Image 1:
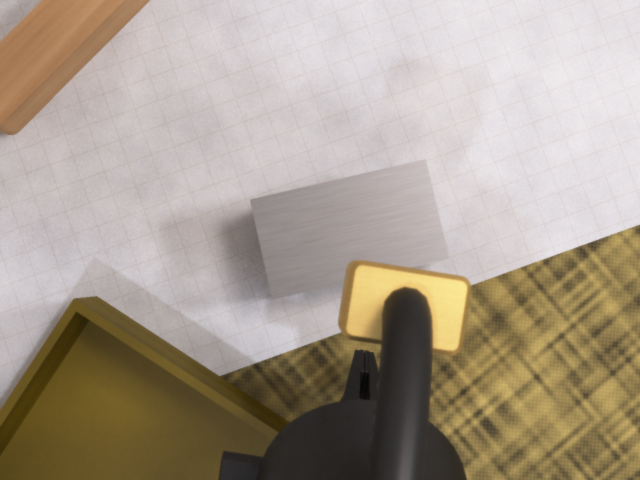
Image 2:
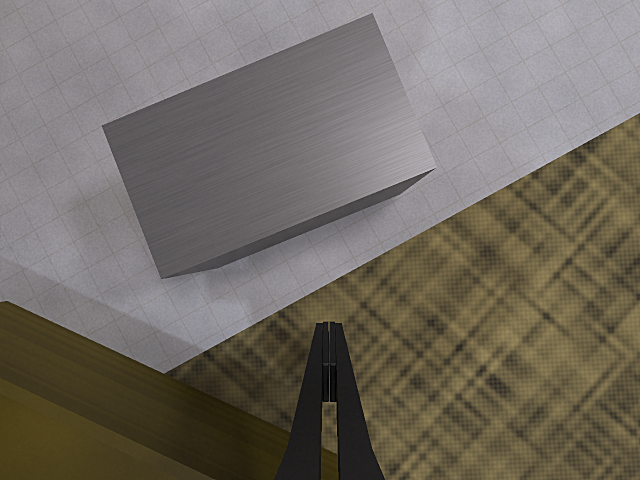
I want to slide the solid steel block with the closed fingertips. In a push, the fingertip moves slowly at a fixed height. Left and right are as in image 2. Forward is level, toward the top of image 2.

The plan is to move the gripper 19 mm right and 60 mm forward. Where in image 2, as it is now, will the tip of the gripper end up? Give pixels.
(383, 165)

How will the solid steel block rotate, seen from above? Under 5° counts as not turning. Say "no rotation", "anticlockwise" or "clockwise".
anticlockwise

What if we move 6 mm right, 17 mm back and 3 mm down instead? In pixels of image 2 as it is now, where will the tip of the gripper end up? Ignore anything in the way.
(345, 383)

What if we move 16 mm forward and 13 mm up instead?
(329, 297)

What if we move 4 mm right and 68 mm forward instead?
(339, 143)

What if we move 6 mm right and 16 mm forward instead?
(345, 291)

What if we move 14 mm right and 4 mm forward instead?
(368, 325)

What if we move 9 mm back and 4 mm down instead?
(329, 360)
